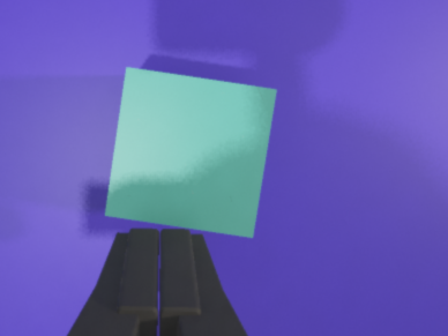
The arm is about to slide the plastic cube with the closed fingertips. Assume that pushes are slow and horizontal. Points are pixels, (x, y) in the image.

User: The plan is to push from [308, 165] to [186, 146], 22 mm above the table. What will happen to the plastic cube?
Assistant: It slides along with almost no turn.

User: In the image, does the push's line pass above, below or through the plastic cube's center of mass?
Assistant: Through it

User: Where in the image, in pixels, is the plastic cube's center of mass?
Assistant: [185, 145]

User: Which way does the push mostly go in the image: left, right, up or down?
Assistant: left
